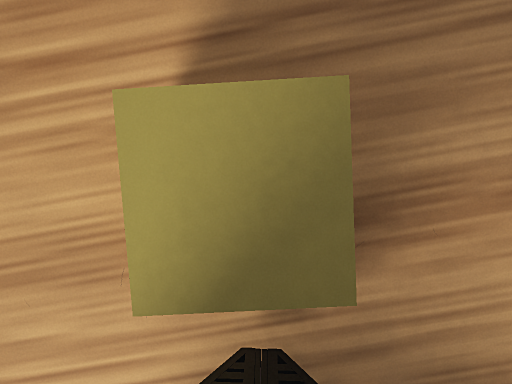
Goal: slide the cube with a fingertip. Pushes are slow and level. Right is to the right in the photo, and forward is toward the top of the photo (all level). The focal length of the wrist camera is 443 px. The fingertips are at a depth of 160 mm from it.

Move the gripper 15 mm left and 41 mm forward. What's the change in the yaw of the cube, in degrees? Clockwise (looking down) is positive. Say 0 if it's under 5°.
9

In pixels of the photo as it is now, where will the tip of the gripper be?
[217, 244]

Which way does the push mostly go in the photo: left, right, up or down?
up

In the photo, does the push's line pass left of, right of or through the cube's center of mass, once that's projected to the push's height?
Left of it

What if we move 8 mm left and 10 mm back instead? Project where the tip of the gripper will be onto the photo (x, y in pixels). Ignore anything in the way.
[239, 382]
